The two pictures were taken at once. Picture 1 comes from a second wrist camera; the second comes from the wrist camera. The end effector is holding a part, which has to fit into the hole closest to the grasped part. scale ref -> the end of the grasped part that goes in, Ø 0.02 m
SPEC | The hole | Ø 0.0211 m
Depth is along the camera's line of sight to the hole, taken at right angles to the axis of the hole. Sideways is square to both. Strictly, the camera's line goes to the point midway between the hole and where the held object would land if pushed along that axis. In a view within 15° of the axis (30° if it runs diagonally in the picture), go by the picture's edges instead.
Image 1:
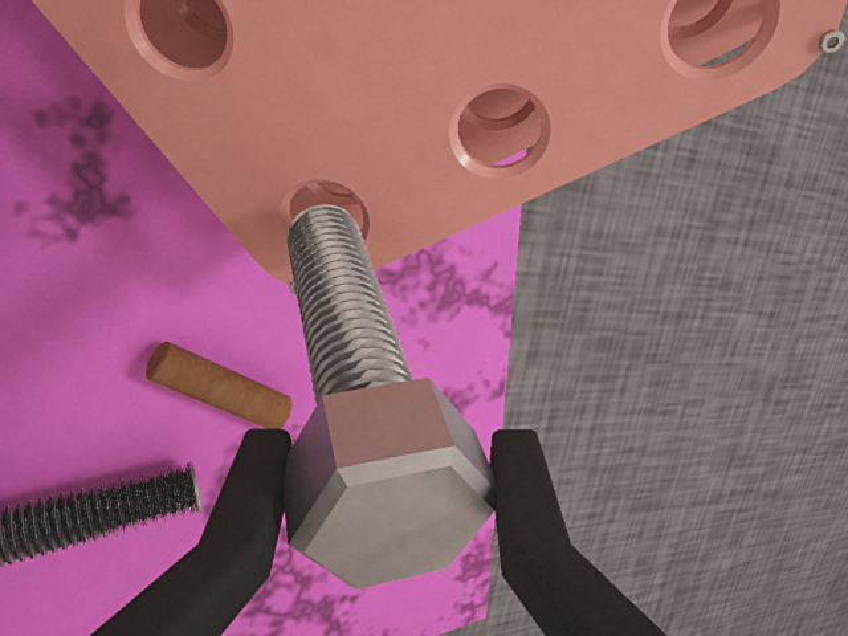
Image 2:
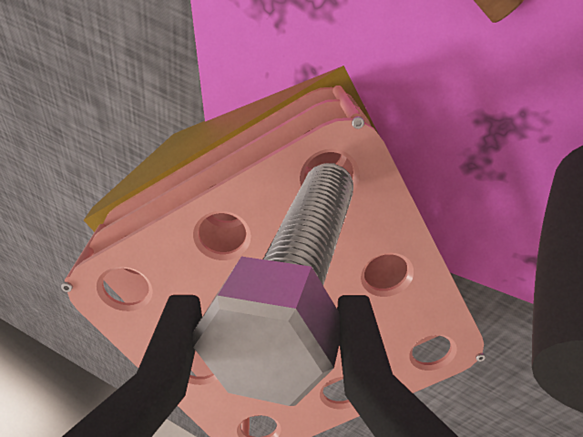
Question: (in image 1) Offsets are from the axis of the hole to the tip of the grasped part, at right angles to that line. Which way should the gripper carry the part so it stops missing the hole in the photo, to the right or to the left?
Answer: It should carry it to the left.

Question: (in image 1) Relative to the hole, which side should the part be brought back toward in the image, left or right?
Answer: Left

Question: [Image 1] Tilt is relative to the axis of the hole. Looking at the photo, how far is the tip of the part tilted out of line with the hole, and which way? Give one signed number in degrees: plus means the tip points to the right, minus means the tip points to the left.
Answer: -16°

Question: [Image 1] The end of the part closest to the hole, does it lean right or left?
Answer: It leans left.

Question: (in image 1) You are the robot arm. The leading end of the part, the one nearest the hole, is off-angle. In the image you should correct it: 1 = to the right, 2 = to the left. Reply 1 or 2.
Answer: 1

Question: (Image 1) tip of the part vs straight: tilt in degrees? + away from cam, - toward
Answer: +8°

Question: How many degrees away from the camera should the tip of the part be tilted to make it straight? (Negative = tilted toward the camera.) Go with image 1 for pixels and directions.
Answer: -8°
